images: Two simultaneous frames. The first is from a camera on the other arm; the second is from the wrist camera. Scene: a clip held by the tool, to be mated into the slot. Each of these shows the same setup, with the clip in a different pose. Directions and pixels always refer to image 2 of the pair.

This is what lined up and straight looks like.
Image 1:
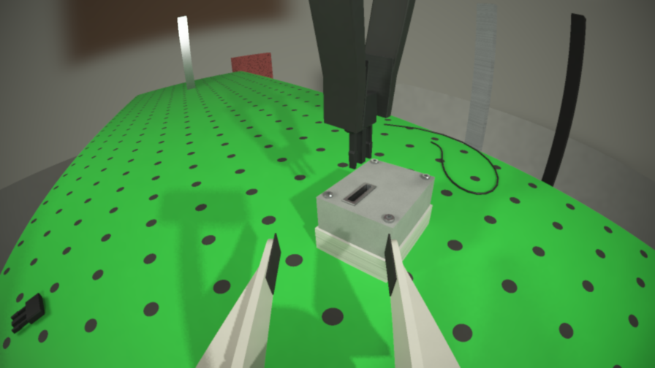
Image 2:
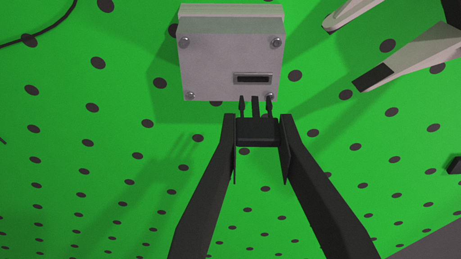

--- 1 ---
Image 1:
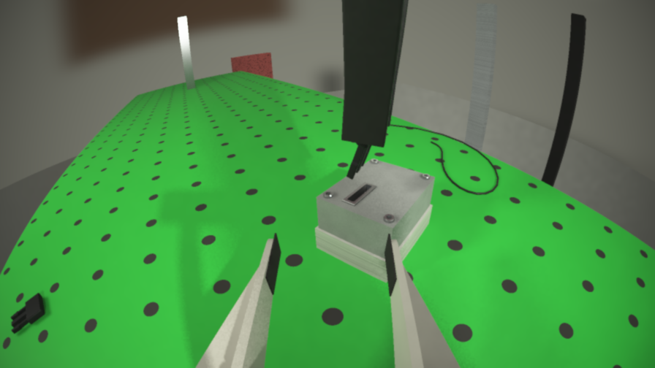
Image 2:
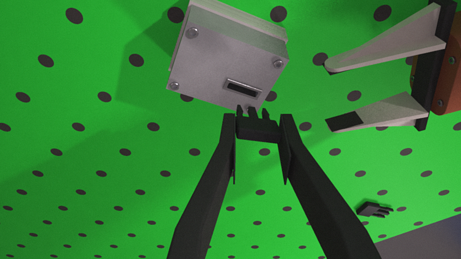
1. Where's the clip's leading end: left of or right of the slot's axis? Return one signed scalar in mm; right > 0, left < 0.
5.2

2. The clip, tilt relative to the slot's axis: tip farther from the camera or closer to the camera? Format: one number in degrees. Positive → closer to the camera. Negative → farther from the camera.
-18

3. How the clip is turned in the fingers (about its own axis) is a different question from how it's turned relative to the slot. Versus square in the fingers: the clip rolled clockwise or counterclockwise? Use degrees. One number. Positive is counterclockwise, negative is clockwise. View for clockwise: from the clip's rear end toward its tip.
-9

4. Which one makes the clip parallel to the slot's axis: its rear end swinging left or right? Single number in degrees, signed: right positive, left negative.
-5

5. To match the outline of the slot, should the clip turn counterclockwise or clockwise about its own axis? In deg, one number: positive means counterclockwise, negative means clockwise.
-13

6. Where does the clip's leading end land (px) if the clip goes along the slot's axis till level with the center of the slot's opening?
(250, 92)

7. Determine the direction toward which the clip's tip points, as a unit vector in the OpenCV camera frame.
[-0.05, -0.43, 0.90]

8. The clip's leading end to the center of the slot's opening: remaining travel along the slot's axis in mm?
18.5 mm

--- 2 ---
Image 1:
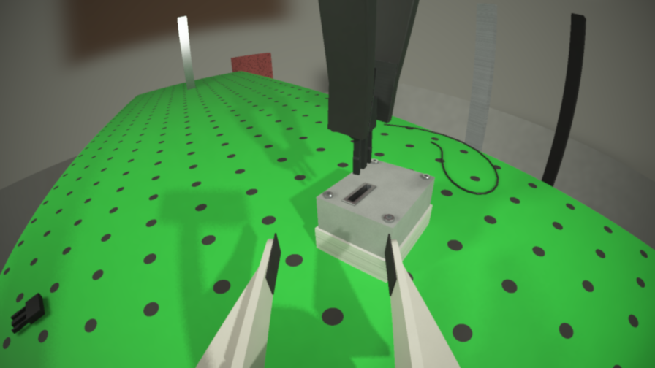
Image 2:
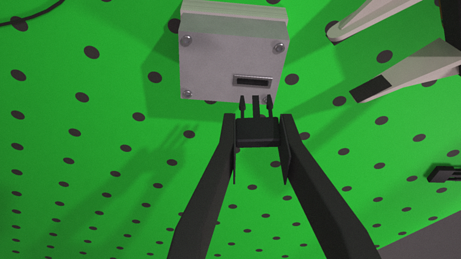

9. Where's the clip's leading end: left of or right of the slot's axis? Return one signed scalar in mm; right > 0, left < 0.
1.2

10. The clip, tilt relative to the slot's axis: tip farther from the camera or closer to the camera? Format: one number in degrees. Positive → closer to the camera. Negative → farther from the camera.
-1

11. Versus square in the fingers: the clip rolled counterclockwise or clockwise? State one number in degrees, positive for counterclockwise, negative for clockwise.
4

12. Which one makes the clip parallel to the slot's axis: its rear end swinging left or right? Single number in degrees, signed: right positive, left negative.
1

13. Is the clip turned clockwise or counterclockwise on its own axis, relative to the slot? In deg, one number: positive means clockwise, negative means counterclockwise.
-9

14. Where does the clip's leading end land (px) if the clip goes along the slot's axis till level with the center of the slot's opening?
(254, 80)

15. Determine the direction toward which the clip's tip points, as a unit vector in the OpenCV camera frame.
[0.03, -0.71, 0.70]

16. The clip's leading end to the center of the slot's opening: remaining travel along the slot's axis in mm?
18.8 mm

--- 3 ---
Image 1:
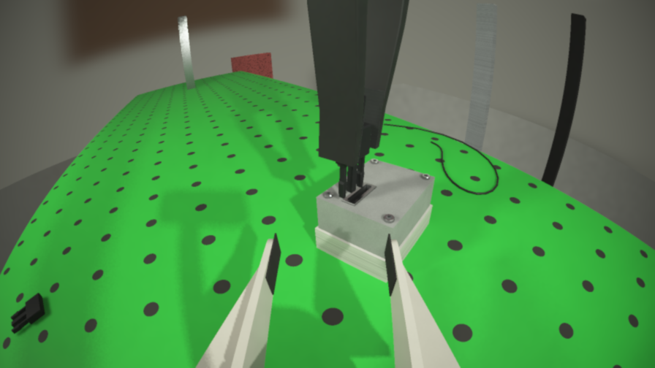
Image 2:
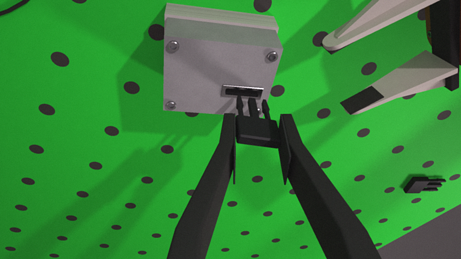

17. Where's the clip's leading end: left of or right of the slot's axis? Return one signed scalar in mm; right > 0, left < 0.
5.0

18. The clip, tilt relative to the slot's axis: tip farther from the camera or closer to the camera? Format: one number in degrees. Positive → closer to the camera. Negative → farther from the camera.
-3

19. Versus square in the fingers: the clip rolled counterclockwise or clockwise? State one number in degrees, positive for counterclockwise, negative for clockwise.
-13

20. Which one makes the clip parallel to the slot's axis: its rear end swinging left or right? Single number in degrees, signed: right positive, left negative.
1

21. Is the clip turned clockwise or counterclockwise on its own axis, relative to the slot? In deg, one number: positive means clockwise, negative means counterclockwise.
4

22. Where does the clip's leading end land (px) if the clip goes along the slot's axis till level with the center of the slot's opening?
(250, 96)

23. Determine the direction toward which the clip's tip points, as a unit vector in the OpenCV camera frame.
[-0.05, -0.65, 0.76]

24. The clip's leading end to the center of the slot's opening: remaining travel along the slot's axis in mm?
3.2 mm

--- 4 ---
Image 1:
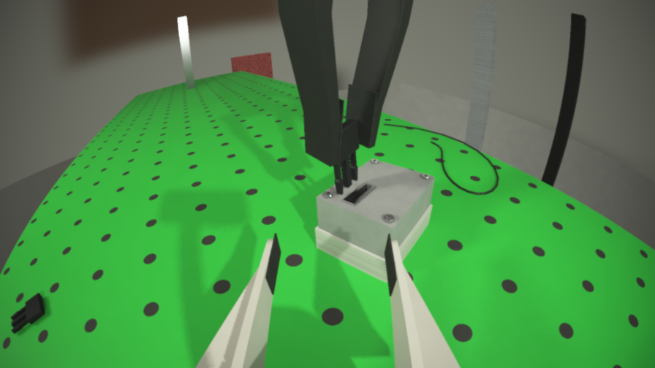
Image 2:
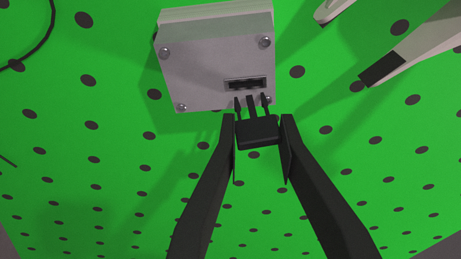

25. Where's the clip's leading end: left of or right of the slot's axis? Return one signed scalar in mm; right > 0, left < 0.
1.6

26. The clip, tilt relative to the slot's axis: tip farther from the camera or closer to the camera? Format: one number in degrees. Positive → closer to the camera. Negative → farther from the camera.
1

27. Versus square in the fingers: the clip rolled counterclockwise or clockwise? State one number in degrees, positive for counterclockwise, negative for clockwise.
8

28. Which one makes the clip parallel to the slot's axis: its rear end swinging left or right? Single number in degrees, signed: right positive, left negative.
-6

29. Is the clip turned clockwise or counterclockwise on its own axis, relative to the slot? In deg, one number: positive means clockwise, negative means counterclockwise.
-1

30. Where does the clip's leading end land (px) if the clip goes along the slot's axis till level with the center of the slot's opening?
(248, 94)

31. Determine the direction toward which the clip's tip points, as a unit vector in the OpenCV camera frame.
[-0.10, -0.72, 0.69]

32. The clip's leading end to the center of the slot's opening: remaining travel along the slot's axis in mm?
2.4 mm

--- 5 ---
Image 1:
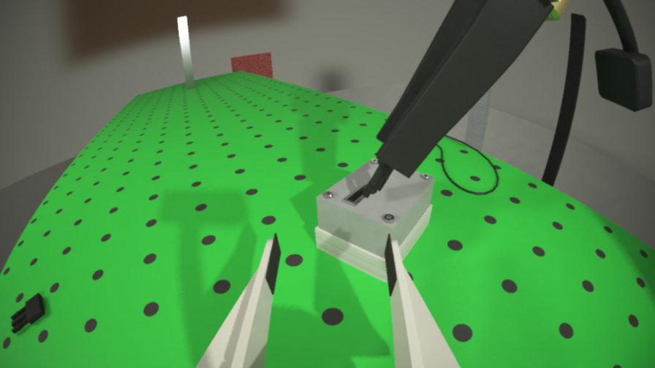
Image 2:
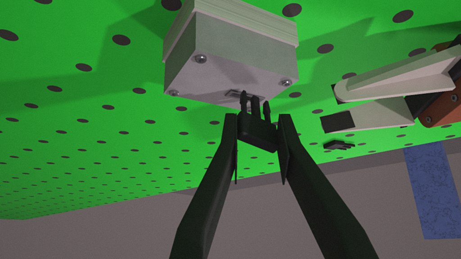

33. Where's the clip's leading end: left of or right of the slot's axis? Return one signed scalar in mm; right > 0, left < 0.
6.3

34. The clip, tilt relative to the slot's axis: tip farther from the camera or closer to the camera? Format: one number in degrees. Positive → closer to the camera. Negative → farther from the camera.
-25

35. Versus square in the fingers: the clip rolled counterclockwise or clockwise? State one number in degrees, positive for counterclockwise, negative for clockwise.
-29

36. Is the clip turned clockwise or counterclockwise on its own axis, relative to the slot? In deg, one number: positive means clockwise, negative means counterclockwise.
0

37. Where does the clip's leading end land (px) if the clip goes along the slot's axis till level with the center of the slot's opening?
(254, 92)

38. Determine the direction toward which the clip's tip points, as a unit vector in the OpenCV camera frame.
[0.01, -0.70, 0.72]

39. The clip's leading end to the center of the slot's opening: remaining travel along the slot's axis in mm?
4.1 mm
